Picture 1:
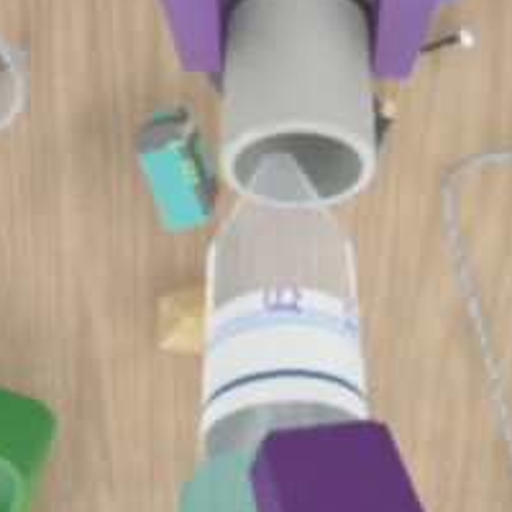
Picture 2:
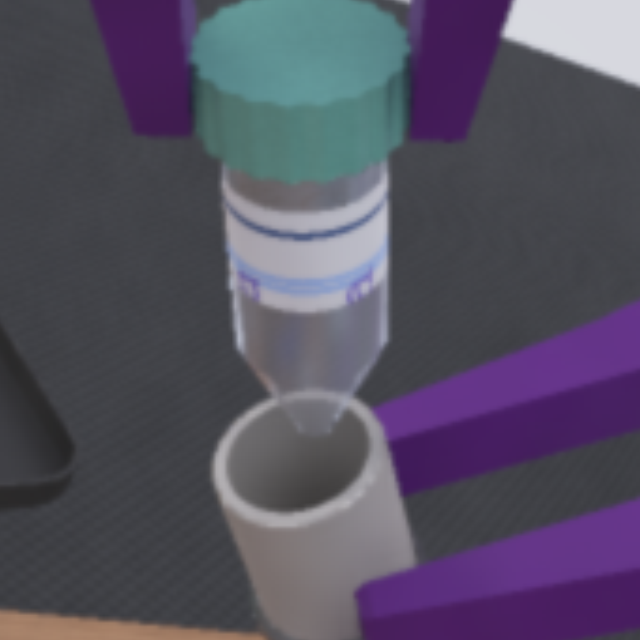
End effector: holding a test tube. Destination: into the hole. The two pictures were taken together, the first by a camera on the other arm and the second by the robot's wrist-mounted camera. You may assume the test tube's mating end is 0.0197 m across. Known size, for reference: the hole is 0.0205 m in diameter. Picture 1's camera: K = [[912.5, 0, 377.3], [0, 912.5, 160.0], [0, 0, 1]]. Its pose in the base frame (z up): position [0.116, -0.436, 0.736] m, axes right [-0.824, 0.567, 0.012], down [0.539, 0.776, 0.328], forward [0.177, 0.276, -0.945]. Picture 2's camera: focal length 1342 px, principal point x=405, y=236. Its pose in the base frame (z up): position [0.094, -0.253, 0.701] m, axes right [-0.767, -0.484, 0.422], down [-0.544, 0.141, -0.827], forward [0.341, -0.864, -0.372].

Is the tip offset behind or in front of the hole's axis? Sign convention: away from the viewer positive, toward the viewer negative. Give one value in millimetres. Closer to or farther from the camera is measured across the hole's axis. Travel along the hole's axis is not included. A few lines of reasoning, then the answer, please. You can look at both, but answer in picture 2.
Picture 2: tip at x=315, y=423, hole at x=297, y=453
Picture 1: tip at x=278, y=163, hole at x=298, y=169
Let g be the gap along the axis, d the offset away from picture 2's camera, and s the offset to the right in picture 2
s ≈ 3.6 mm
In picture 2 it looks 3.1 mm out along the axis: 0.68 g + 0.74 d - 0.01 s = 3.1
In picture 1 it looks -3.0 mm across the axis (right is positive): -1.0 d + 0.03 s = -3.0
Solving: g = 1.2 mm, d = 3.1 mm
Answer: +3.1
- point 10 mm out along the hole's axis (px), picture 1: x=298, y=225
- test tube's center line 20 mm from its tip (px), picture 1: x=281, y=269
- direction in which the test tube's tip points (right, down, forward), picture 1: [-0.09, -0.73, 0.68]
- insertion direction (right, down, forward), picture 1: [-0.05, -0.83, 0.55]
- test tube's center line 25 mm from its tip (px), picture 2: x=310, y=289
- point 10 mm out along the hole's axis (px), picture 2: x=282, y=405
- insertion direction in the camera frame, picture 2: [0.16, 0.75, 0.64]
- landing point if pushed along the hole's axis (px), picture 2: x=317, y=429
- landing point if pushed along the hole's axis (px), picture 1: x=278, y=156

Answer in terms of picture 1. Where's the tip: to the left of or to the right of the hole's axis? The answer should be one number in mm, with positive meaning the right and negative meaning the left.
-3.1

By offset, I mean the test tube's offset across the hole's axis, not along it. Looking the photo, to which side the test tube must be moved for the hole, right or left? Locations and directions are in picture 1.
Right
